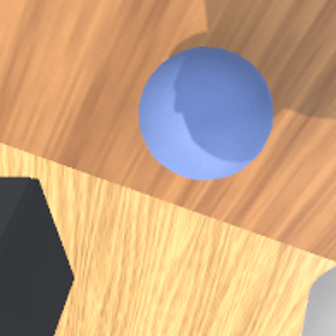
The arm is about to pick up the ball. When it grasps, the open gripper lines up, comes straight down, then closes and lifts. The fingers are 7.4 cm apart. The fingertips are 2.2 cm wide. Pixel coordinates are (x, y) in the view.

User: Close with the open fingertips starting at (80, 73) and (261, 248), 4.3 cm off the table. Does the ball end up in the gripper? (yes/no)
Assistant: no
